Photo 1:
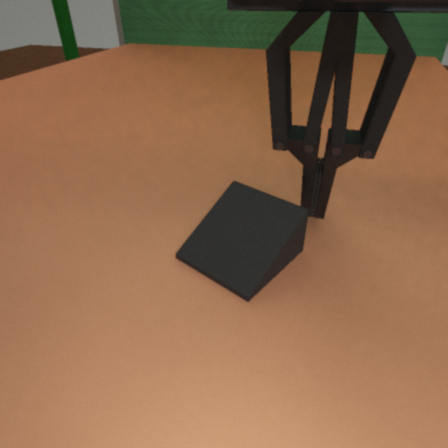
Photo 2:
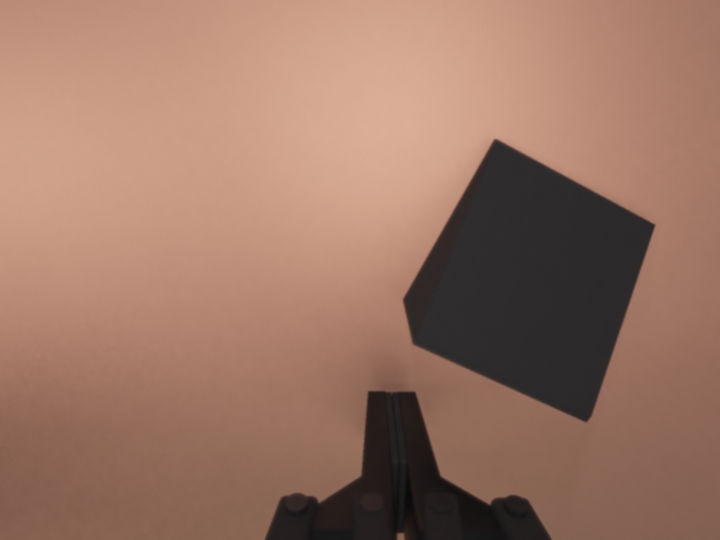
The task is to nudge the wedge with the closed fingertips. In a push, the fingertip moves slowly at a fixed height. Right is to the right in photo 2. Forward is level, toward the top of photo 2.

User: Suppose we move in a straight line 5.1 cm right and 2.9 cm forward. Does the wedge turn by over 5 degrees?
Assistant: Yes.

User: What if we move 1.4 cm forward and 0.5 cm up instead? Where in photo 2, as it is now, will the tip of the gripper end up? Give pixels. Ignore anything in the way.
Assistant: [392, 394]

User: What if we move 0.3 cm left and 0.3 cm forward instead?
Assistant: [379, 414]

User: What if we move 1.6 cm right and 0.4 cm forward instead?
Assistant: [445, 412]

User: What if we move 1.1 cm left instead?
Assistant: [352, 423]
